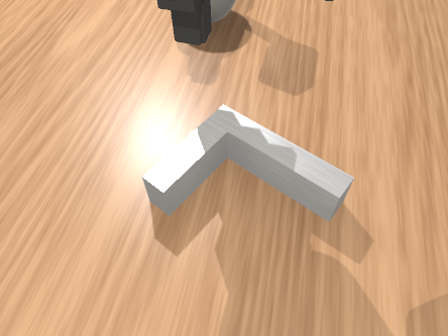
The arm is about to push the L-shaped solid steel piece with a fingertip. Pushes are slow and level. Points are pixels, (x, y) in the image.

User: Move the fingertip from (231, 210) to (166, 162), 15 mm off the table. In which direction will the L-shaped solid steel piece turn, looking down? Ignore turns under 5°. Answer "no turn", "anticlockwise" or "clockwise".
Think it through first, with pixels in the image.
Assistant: In the image, it goes mostly left.
The center of mass is at (241, 162).
The push's line passes below the center of mass.
Pushing left, below the center of mass, turns it clockwise.
Answer: clockwise
